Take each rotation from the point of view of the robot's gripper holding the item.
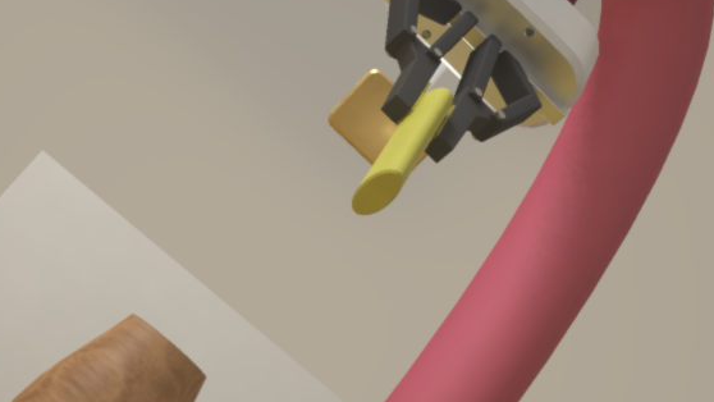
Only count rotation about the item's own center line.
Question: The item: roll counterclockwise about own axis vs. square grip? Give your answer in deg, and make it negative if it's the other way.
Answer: -1
